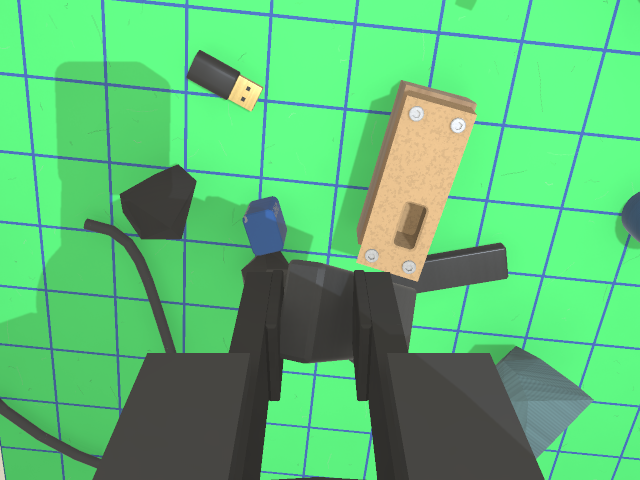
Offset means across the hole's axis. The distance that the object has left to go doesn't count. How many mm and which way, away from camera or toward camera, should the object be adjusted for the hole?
0.8 mm toward the camera.

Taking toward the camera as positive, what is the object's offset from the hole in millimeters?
-0.8 mm

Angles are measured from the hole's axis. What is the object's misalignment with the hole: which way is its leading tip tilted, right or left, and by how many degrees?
Right, 17 degrees

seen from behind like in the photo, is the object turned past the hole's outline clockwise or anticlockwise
anticlockwise

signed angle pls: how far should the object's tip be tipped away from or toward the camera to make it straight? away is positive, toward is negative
-27°

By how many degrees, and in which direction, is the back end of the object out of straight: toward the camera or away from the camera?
27°, toward the camera
